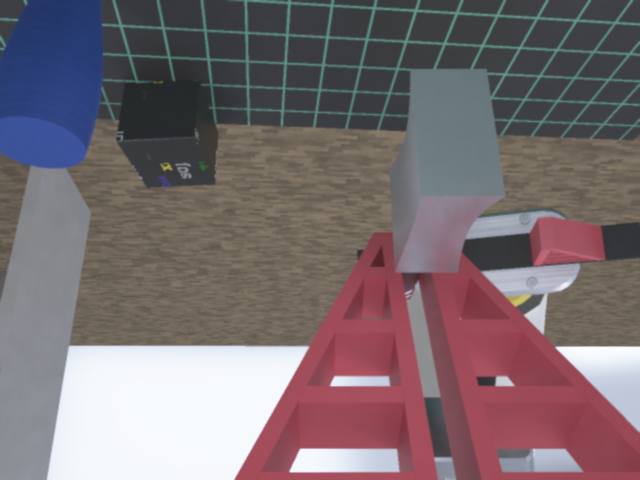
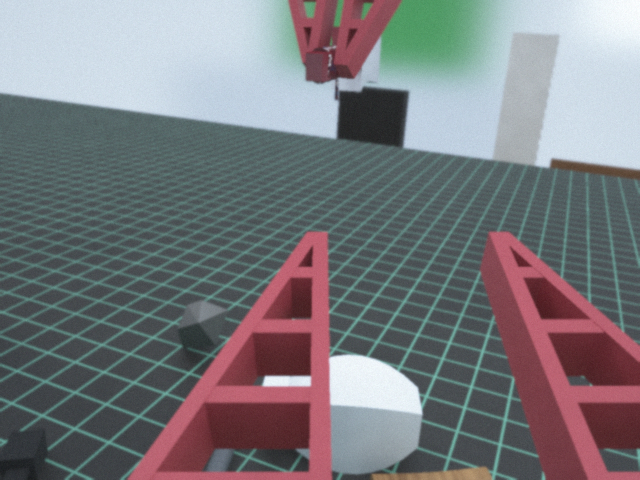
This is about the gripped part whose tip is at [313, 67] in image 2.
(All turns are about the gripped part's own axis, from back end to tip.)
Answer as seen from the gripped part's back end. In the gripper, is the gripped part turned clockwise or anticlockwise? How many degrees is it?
0 degrees

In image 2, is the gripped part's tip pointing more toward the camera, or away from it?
toward

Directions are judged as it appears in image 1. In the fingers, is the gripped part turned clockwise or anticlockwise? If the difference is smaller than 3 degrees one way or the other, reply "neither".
neither
